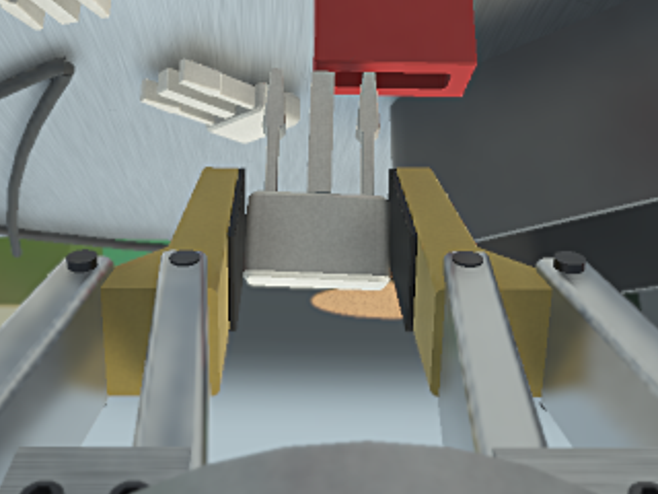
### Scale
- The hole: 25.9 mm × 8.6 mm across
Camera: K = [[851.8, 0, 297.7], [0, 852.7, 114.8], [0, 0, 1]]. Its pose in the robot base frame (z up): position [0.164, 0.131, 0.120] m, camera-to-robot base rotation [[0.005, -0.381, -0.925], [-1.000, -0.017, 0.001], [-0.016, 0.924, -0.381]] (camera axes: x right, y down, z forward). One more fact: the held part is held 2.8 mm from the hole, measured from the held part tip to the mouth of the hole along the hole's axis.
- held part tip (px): (322, 77)
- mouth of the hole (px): (391, 80)
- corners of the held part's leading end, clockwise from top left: (271, 68), (375, 72), (372, 86), (271, 82)
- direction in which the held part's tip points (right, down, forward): [0.04, -0.92, 0.38]
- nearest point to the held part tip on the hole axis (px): (391, 92)
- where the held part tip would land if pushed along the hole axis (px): (322, 65)
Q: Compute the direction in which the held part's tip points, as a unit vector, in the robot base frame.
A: [0.00, -0.03, -1.00]
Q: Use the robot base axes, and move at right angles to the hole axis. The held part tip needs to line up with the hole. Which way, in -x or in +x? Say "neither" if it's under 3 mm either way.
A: -x
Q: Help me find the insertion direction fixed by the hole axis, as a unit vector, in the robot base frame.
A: [0.00, 0.00, -1.00]
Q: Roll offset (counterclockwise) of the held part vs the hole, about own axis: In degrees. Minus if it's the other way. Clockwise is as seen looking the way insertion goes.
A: 0
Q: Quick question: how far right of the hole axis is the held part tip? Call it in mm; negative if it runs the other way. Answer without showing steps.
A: -15.1
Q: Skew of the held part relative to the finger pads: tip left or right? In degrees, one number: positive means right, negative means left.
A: 2
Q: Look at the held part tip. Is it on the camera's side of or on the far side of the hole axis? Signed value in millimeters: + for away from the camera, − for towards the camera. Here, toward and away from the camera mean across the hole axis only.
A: -8.2
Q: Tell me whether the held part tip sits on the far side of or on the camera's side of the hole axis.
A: camera's side
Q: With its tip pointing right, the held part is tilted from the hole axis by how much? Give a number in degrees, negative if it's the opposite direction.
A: 1
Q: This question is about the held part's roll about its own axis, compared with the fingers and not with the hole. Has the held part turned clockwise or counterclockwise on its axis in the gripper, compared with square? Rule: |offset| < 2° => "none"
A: none
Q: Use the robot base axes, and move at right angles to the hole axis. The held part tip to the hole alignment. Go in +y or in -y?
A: -y
